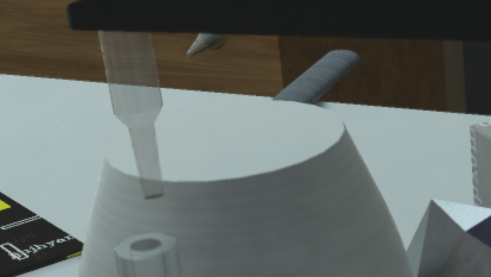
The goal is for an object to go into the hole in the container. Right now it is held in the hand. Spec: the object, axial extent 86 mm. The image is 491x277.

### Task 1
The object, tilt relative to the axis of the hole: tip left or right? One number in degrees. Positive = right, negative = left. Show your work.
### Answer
Tip at (154,196)
20 mm back along its center line: (135,94)
If it were straight, that would be at (140,97)
The difference has a component of 4.5 px left
At about 5.3 px/mm, that's 4.5 / 5.3 = 0.8 mm
Its top leans asin(0.8 / 20) = 2° that way, so its tip points right
=> 2

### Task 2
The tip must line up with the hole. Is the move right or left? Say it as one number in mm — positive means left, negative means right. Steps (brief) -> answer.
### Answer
Tip at (154,196), hole at (145,244)
Gap along the axis ≈ 9.3 mm
Pushed straight in, it lands at (160,240)
Its miss has a component of 14.9 px right
Scale that way ≈ 5.15 px/mm
Offset = 14.9 / 5.15 = 2.9 mm
=> 2.9

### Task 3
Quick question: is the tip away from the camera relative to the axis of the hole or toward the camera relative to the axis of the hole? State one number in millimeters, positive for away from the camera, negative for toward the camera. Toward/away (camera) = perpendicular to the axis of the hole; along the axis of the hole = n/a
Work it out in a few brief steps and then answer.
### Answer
Tip at (154,196), hole at (145,244)
Gap along the axis ≈ 9.3 mm
Pushed straight in, it lands at (160,240)
Its miss has a component of 2.2 px away from the camera
Scale that way ≈ 1.95 px/mm
Offset = 2.2 / 1.95 = 1.1 mm
=> 1.1

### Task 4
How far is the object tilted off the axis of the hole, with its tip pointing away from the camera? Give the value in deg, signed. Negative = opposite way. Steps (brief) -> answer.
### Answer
Tip at (154,196)
20 mm back along its center line: (135,94)
If it were straight, that would be at (140,97)
The difference has a component of 5.4 px away from the camera
At about 1.52 px/mm, that's 5.4 / 1.52 = 3.6 mm
Its top leans asin(3.6 / 20) = 10° that way, so its tip points toward the camera
=> -10

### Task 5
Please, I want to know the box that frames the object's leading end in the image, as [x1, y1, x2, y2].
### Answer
[144, 194, 164, 199]

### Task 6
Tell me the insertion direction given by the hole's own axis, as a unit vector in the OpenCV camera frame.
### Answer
[0.16, 0.92, 0.35]

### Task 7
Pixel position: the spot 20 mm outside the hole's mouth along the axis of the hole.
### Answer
(132,148)

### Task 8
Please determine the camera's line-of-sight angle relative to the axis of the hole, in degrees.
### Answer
68°
